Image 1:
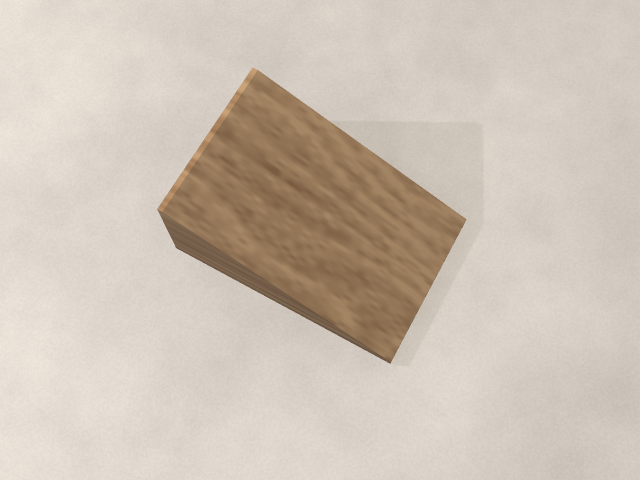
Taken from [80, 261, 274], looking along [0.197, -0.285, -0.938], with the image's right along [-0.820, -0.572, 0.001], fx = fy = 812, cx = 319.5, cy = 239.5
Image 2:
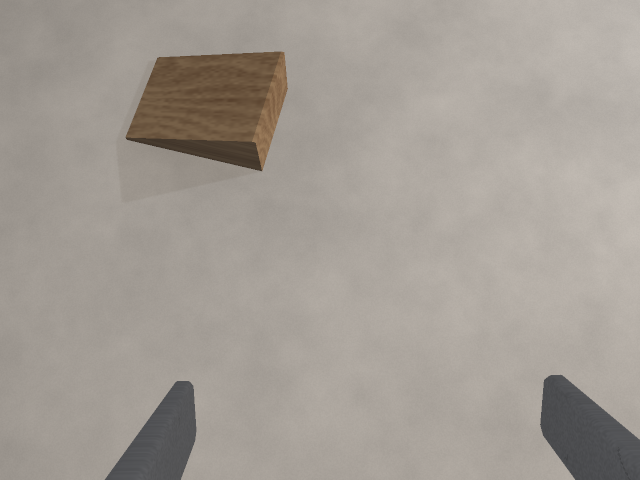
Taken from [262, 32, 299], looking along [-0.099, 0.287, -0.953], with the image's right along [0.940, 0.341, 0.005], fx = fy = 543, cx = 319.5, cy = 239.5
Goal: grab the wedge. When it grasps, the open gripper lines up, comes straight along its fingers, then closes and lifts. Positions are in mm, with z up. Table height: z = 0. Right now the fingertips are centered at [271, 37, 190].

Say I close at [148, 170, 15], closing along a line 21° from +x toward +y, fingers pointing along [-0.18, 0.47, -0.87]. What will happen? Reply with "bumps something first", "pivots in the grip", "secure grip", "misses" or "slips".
bumps something first
